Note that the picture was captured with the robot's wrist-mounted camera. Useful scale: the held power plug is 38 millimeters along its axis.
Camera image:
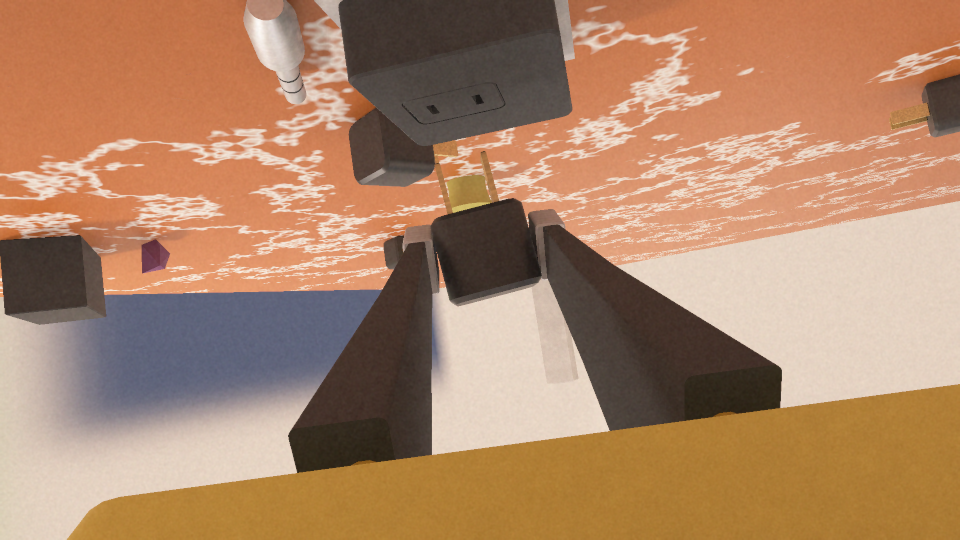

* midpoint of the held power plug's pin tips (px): (460, 159)
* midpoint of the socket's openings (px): (455, 104)
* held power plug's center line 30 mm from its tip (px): (488, 266)
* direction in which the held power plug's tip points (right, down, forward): [-0.26, -0.96, 0.08]
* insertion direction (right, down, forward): [-0.15, -0.98, 0.10]
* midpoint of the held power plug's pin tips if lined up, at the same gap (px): (463, 158)
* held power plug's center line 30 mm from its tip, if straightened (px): (476, 268)
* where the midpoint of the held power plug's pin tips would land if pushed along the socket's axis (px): (452, 107)
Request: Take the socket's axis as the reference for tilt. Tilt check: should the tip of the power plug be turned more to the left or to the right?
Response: right
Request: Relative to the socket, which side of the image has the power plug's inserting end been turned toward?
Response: Left
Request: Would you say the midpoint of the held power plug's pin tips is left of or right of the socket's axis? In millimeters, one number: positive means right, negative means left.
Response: -1.0
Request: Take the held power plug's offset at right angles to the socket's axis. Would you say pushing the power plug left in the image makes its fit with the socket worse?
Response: Yes
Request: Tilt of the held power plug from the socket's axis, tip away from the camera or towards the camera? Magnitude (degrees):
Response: towards, 0.8 degrees
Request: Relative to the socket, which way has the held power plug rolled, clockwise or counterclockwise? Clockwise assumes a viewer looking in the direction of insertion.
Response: clockwise
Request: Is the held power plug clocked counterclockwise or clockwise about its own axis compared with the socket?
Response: clockwise
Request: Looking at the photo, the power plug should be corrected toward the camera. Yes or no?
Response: Yes
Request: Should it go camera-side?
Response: Yes.
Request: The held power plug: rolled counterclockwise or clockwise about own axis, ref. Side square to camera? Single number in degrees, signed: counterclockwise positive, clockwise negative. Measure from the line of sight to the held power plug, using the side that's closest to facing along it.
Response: -2.7
